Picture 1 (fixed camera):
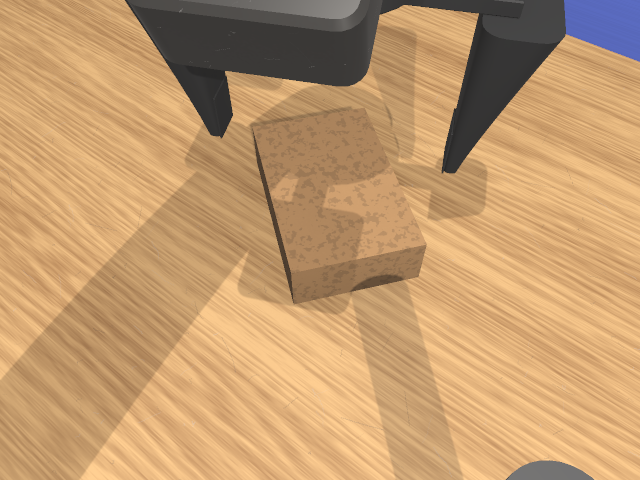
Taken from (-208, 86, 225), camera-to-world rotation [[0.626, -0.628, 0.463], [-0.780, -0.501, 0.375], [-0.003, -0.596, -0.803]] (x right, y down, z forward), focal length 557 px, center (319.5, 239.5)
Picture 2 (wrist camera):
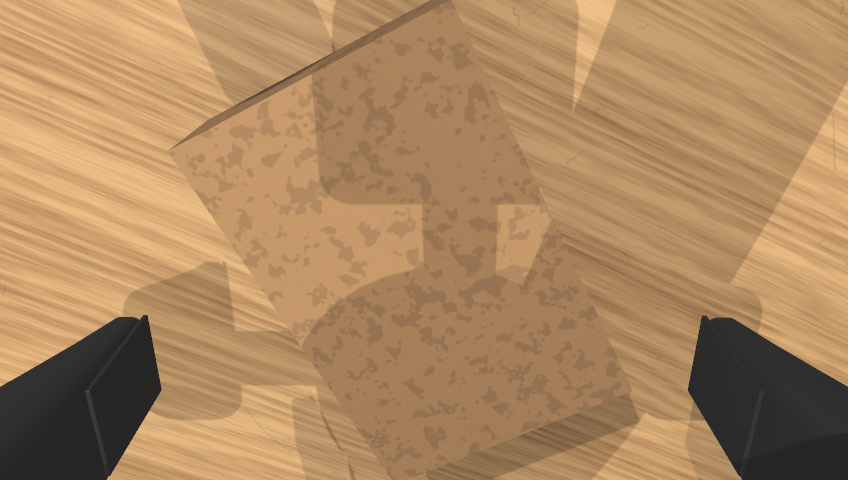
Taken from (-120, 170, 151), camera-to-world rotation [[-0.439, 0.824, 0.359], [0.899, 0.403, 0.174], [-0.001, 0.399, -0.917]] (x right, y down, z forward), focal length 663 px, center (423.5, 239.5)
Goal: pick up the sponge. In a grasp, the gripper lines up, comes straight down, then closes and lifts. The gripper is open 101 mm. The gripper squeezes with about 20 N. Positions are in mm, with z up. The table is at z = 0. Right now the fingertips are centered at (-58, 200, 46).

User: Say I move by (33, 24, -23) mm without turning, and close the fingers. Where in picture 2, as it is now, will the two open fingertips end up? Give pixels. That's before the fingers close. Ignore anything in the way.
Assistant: (246, 439) and (660, 440)

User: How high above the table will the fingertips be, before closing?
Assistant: 22 mm

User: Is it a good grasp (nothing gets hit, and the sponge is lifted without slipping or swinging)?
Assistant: No.
